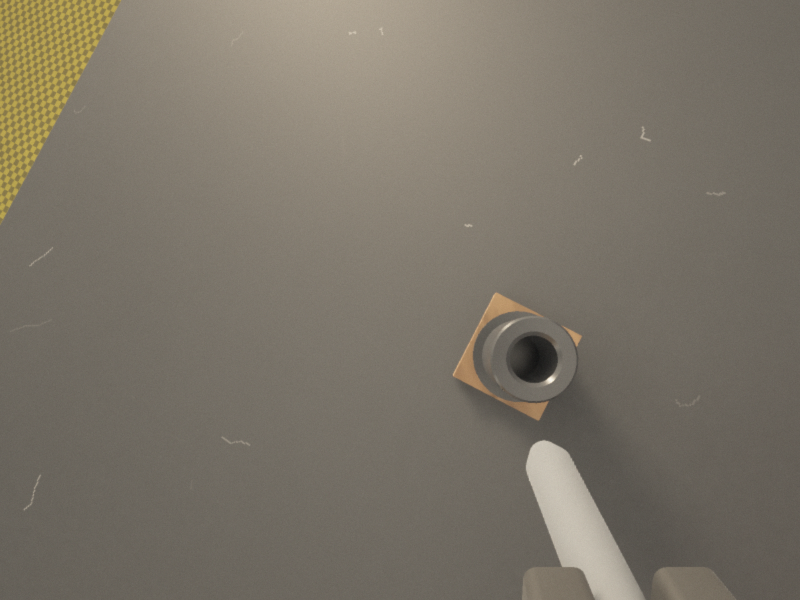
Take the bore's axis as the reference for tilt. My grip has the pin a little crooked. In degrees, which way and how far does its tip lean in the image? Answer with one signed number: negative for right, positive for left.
4°
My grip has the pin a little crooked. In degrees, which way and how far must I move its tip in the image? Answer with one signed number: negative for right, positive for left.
-4°
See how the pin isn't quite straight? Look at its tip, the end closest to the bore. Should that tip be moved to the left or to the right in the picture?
Right
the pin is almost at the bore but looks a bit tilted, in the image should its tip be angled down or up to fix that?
its tip should be angled down.
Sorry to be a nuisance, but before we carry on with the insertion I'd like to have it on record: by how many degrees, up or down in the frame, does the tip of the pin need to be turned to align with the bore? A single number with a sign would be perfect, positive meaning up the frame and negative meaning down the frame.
-18°
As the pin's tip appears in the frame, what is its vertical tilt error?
Tip tilted up
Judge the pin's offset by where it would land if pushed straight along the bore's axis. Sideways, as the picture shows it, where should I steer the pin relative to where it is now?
Further left
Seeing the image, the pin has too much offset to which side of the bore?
The right
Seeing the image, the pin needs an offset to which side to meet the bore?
The left
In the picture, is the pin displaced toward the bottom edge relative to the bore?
Yes
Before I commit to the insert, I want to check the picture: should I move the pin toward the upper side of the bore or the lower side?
Move it toward the upper side in the picture.
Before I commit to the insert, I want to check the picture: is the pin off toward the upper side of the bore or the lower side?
It's off toward the lower side in the picture.
